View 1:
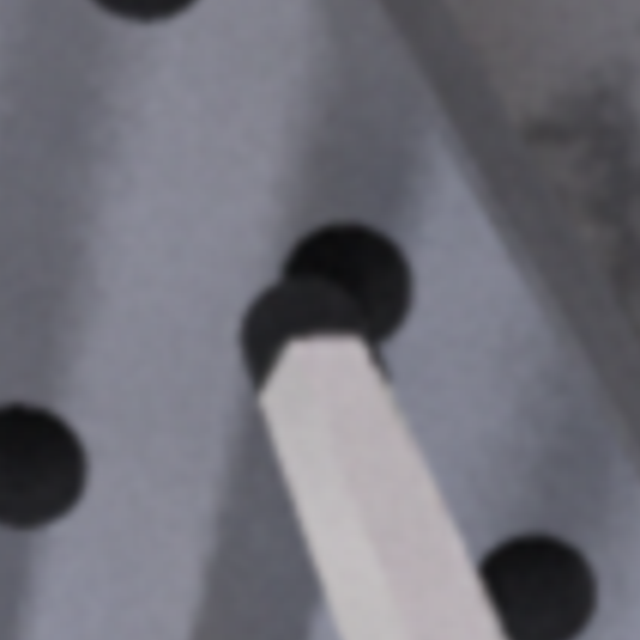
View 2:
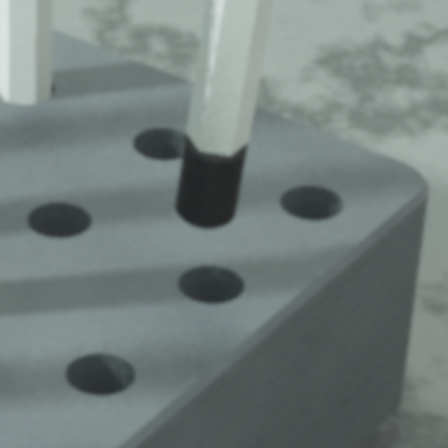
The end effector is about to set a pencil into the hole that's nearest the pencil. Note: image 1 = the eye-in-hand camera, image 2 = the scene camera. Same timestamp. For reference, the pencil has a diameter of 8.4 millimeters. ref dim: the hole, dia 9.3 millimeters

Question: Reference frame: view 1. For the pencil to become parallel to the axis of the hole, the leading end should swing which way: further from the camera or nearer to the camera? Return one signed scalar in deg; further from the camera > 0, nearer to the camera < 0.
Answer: -2
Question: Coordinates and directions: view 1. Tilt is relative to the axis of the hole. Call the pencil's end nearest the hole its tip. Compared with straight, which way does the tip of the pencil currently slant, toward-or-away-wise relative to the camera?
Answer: Away from the camera
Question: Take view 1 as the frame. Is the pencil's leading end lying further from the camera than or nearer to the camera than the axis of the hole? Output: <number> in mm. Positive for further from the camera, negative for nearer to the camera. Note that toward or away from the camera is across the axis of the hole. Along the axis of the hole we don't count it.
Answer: +0.4
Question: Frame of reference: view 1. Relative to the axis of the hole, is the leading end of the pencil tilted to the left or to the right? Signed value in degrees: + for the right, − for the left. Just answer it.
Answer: -8
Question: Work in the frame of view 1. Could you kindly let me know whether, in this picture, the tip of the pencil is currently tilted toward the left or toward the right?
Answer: The tip is tilted toward the left.
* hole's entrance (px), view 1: (347, 287)
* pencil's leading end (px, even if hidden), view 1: (301, 333)
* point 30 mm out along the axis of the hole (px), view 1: (340, 429)
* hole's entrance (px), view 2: (211, 284)
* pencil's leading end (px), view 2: (204, 214)
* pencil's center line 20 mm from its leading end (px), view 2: (223, 98)
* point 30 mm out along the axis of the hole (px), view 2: (223, 97)
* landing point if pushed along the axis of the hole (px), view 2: (200, 273)
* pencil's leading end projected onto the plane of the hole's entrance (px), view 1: (305, 290)
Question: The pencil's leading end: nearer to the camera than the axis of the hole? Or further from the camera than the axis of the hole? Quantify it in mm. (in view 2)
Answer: 2.4 mm further
